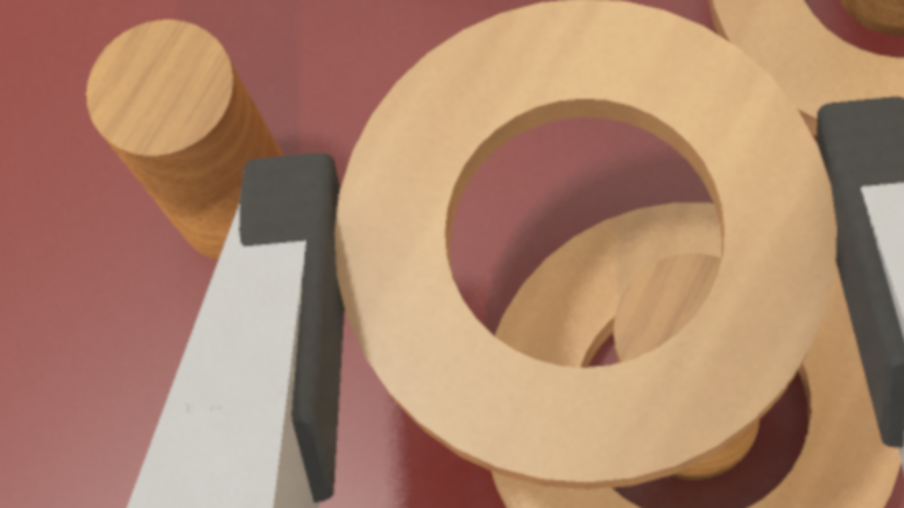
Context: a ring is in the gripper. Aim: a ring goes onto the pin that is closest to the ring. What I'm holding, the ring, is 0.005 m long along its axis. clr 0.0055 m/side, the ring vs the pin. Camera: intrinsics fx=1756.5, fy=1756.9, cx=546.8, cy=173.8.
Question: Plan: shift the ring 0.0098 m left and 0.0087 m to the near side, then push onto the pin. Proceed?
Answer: No. That move goes the wrong way. Tilt the ring's rear end 3° to the far side, pivoting on its bottom. Move the ring 0.0098 m right and 0.0087 m to the near side. Then slide it straight on.
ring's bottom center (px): (585, 245)
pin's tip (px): (693, 328)
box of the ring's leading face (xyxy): [345, 21, 829, 487]
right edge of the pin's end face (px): (773, 323)
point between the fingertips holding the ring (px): (578, 169)
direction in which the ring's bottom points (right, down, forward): [0.04, 0.31, 0.95]
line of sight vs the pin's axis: 16°
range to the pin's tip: 17.0 cm
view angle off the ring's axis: 16°
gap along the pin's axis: 0.0016 m
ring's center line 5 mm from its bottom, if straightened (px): (582, 227)
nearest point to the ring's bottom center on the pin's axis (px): (694, 324)
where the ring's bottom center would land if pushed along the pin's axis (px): (586, 250)
